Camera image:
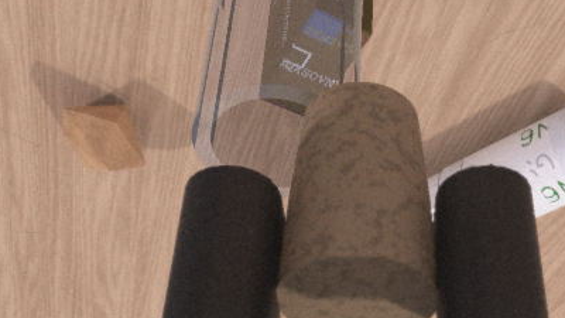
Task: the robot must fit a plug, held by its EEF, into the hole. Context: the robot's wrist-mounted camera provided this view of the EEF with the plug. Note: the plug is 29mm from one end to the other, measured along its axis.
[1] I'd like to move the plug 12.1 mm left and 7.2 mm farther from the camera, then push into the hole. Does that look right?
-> Yes. It's already straight, so go ahead.
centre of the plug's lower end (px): (361, 124)
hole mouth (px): (276, 145)
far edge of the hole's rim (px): (276, 187)
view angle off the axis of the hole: 48°
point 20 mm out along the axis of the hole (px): (264, 257)
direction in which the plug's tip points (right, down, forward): [0.00, -0.83, 0.55]
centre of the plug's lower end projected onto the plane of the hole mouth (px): (361, 118)
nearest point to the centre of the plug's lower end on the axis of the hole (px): (275, 152)
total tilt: 0°
